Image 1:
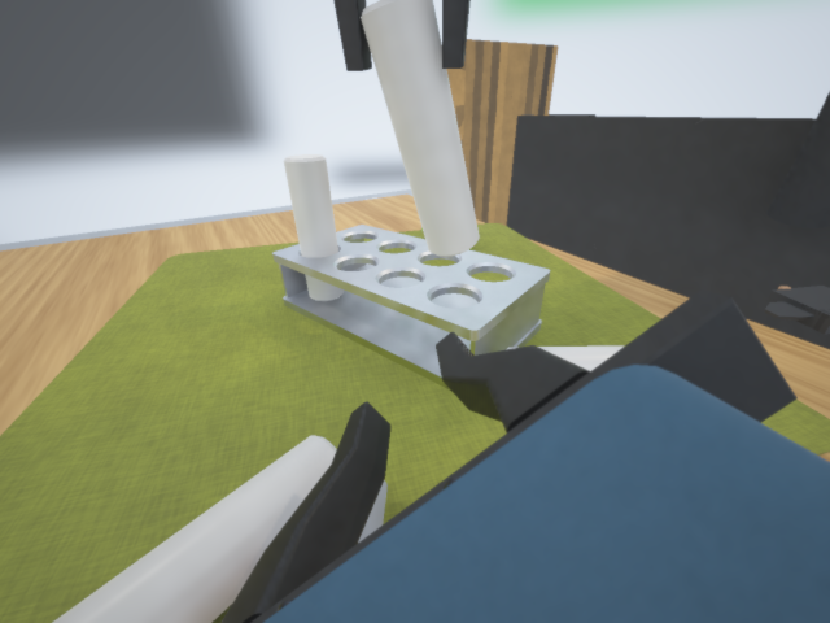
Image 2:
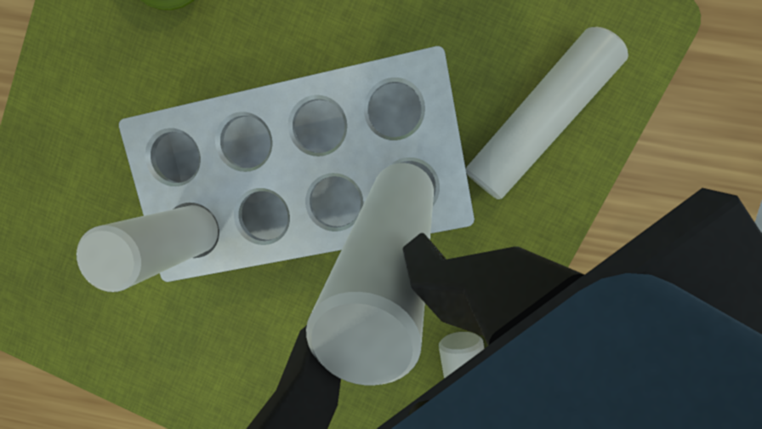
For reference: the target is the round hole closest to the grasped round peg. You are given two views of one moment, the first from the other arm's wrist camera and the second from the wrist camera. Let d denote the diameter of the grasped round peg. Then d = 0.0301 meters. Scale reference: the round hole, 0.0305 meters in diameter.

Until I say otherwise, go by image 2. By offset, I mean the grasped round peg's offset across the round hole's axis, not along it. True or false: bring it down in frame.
True
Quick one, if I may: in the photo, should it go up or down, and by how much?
Down, 1 mm
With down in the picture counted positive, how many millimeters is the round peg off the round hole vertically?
-1 mm
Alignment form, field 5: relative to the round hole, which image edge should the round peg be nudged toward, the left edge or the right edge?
Right edge
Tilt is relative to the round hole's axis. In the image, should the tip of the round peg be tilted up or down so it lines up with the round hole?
down
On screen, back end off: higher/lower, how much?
Lower, 16°
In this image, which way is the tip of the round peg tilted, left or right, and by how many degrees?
Right, 4 degrees
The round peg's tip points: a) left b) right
b
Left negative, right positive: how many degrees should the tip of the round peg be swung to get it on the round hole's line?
-4°
